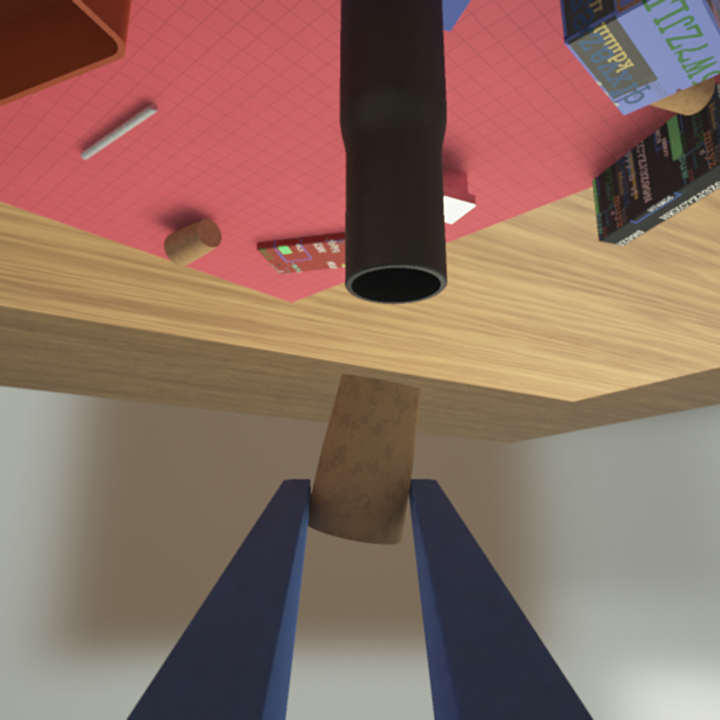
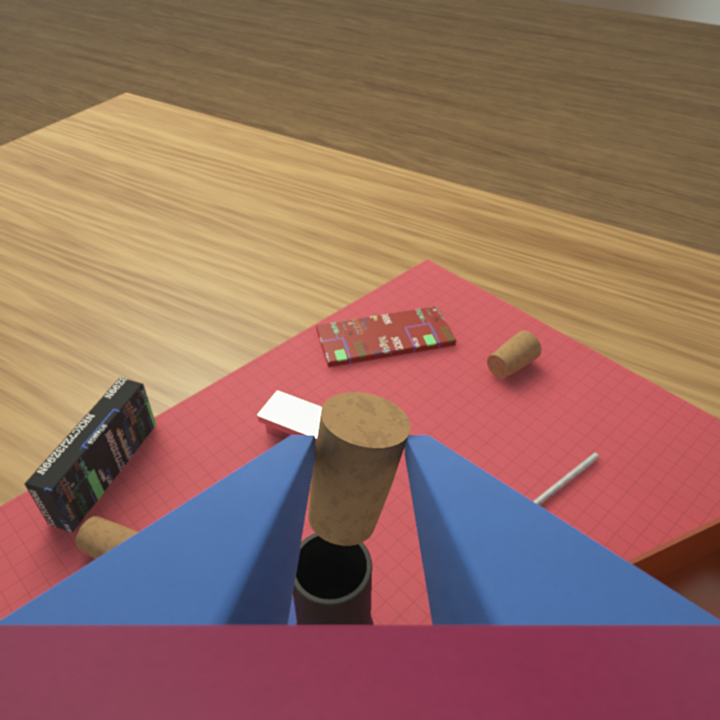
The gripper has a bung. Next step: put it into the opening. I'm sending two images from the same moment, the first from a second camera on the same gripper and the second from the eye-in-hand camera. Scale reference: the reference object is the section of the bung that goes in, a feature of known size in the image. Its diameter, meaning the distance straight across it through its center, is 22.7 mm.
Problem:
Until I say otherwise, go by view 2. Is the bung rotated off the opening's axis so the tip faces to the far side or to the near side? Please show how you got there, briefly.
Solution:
Tip at (341, 519)
30 mm back along its center line: (361, 438)
If it were straight, that would be at (339, 454)
The difference has a component of 16.9 px to the far side
At about 2.94 px/mm, that's 16.9 / 2.94 = 5.7 mm
Its tail end leans asin(5.7 / 30) = 11° that way, so its tip points to the near side
Answer: near side

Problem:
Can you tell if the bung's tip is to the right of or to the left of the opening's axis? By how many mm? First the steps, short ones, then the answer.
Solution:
Tip at (341, 519), opening at (330, 565)
Gap along the axis ≈ 25.4 mm
Pushed straight in, it lands at (343, 564)
Its miss has a component of 12.6 px right
Scale that way ≈ 3.14 px/mm
Offset = 12.6 / 3.14 = 4.0 mm
Answer: right, 4.0 mm

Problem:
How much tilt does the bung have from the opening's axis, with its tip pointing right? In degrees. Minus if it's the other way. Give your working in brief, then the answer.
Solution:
Tip at (341, 519)
30 mm back along its center line: (361, 438)
If it were straight, that would be at (339, 454)
The difference has a component of 22.7 px right
At about 3.78 px/mm, that's 22.7 / 3.78 = 6.0 mm
Its tail end leans asin(6.0 / 30) = 12° that way, so its tip points left
Answer: -12
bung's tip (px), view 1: (381, 381)
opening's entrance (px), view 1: (395, 286)
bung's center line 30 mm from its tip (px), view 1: (358, 502)
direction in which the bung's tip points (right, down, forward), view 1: [0.19, -0.98, 0.07]
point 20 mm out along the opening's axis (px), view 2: (328, 530)
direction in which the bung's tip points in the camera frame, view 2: [-0.19, 0.84, 0.50]
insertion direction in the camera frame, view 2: [0.00, 0.73, 0.68]
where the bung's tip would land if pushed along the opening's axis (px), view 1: (380, 286)
